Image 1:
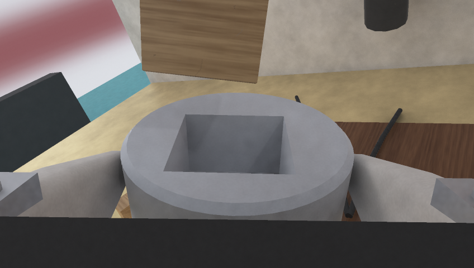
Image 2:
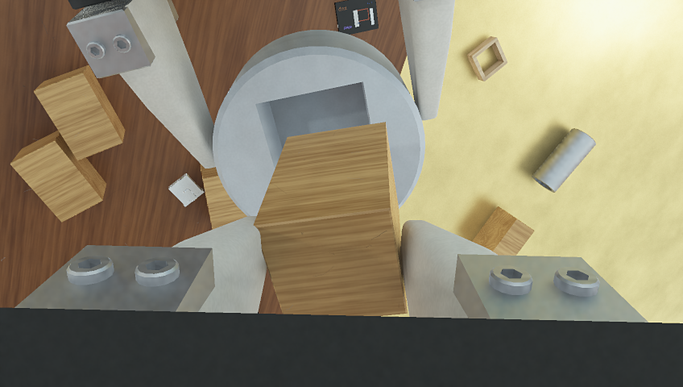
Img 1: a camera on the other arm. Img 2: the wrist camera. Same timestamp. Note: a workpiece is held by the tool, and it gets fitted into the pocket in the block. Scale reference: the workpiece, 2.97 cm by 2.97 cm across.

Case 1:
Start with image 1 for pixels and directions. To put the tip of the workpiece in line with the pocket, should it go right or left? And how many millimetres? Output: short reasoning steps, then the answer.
Tip at (206, 61), pocket at (232, 139)
Gap along the axis ≈ 26.2 mm
Pushed straight in, it lands at (209, 138)
Its miss has a component of 22.7 px left
Scale that way ≈ 3.01 px/mm
Offset = 22.7 / 3.01 = 7.5 mm
Answer: Right, 7.5 mm

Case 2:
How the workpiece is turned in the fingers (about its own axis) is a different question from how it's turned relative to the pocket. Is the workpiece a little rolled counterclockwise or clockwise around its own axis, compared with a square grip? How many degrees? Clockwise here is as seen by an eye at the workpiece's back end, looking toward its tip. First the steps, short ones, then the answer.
Across its tip, its midline runs from (156, 55) to (256, 67)
Square in the fingers, that would run from (160, 53) to (255, 70)
So it's rolled about 12° counterclockwise
Answer: Counterclockwise, 12 degrees

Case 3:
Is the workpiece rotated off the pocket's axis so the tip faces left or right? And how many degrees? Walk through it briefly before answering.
Tip at (206, 61)
10 mm back along its center line: (208, 26)
If it were straight, that would be at (205, 26)
The difference has a component of 3.4 px right
At about 3.56 px/mm, that's 3.4 / 3.56 = 1.0 mm
Its back end leans asin(1.0 / 10) = 6° that way, so its tip points left
Answer: Left, 6 degrees

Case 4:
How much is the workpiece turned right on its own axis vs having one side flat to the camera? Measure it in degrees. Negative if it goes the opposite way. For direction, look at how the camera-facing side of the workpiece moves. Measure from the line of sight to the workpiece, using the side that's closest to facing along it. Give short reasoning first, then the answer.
Across its tip, its midline runs from (156, 55) to (256, 67)
Square to the camera, that would run from (155, 57) to (256, 65)
So it's rolled about 6° left
Answer: -6

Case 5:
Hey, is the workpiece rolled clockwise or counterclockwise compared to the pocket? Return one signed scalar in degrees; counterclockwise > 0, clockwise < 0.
-1

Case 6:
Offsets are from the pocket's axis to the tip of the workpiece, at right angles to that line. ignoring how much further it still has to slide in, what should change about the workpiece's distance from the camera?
make it closer

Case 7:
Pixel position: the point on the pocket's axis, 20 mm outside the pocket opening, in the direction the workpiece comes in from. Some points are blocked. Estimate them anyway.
(232, 82)

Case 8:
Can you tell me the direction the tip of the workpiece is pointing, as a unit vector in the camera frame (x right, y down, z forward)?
[-0.10, 0.87, 0.48]

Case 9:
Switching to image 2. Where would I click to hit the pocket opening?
(320, 143)

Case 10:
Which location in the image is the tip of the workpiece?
(344, 172)

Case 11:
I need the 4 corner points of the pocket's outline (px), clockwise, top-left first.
(255, 104), (363, 81), (380, 178), (283, 197)

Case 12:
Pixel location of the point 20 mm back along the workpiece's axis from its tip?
(341, 206)

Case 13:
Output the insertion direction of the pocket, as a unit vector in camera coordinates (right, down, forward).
[-0.03, -0.48, 0.88]

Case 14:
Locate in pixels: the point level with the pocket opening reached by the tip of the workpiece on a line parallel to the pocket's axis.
(341, 140)

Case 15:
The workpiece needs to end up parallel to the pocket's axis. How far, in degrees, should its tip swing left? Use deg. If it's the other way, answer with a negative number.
+5

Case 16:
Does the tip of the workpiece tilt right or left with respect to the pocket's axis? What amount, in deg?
Right, 5 degrees

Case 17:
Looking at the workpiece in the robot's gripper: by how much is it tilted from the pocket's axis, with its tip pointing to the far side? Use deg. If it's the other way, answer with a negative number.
-1

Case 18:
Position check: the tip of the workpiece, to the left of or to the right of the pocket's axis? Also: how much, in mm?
Right, 7.6 mm
